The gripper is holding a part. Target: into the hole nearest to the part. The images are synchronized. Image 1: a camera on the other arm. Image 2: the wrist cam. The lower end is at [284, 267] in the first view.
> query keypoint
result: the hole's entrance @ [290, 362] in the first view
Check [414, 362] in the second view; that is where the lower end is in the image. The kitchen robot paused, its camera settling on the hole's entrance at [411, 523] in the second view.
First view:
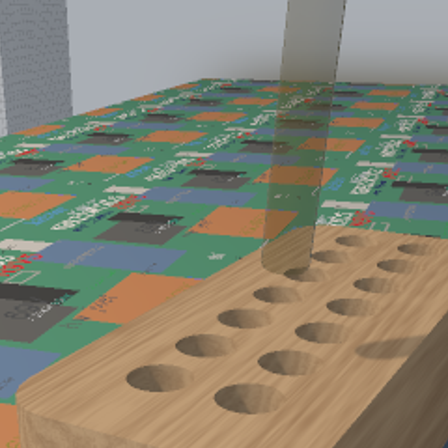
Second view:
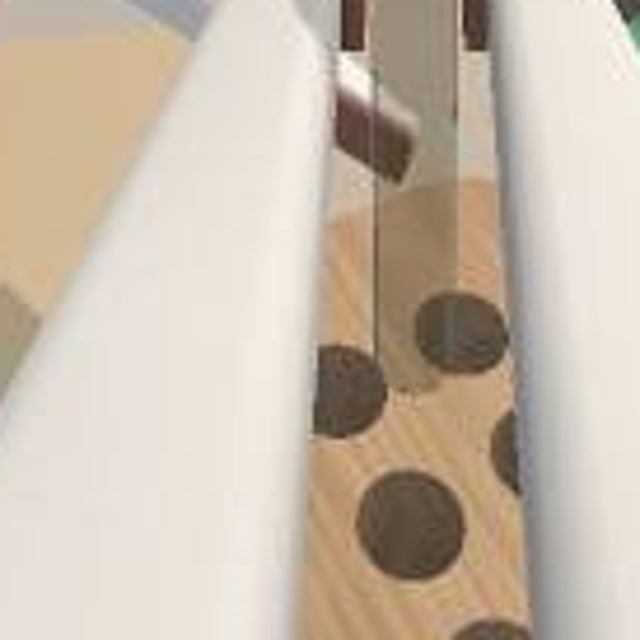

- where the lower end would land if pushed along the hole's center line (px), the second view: [396, 489]
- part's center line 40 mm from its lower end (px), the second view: [414, 47]

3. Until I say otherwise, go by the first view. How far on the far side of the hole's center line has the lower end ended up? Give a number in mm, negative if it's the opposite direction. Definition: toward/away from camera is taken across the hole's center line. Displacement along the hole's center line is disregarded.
-3

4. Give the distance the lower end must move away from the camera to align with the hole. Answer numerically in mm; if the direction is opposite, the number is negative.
+3
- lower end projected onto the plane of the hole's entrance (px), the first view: [279, 369]

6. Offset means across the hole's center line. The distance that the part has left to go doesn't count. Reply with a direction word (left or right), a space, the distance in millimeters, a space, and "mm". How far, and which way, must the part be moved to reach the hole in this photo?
right 2 mm

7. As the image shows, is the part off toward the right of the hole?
No

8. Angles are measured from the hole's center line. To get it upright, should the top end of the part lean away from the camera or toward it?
away

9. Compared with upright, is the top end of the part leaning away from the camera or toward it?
toward
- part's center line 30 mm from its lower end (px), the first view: [307, 75]
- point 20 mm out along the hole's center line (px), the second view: [431, 383]

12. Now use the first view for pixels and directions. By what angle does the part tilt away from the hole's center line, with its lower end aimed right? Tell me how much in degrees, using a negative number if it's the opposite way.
-4

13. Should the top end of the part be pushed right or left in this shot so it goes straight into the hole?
Left.
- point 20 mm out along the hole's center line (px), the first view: [296, 252]
